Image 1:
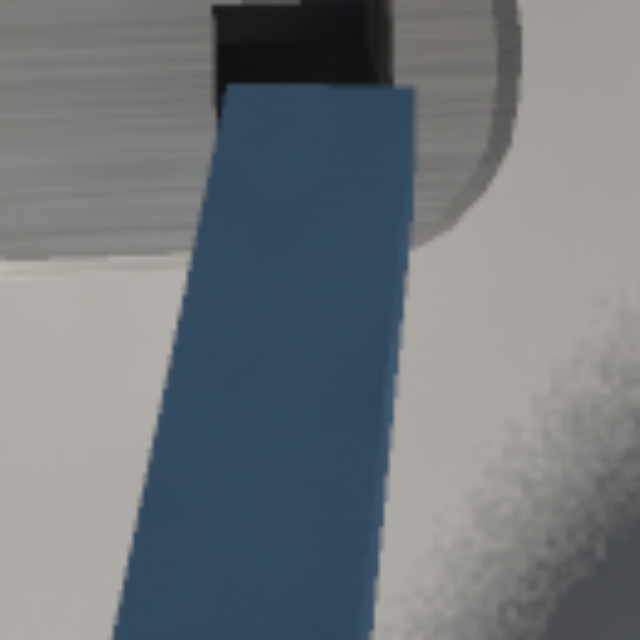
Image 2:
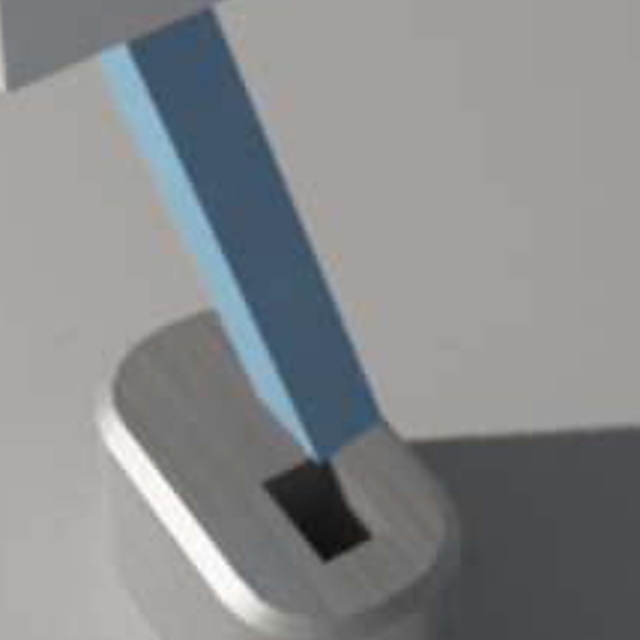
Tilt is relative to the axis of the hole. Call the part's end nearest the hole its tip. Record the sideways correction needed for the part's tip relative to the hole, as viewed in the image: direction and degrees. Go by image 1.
Left, 7°
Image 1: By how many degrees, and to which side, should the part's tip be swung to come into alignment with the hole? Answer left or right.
7 degrees, left
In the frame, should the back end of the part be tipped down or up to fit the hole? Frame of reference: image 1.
up
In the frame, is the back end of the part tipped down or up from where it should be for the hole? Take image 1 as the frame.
down
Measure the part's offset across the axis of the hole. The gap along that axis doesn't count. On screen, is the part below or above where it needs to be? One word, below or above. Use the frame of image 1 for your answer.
below
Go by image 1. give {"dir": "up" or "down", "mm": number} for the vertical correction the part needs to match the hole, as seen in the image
{"dir": "up", "mm": 1}
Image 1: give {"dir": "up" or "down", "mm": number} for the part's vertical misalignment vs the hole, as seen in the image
{"dir": "down", "mm": 1}
